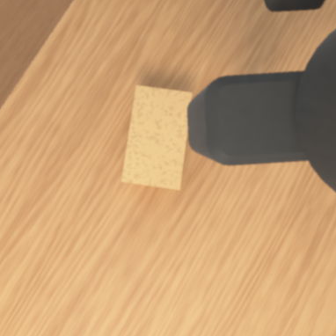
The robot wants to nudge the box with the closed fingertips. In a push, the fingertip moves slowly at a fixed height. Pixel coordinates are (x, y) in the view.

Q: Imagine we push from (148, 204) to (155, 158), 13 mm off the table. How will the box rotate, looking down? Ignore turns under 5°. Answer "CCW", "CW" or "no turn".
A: no turn

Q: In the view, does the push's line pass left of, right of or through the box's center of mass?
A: Through it

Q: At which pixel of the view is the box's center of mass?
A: (157, 138)

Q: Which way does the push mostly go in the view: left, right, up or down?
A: up
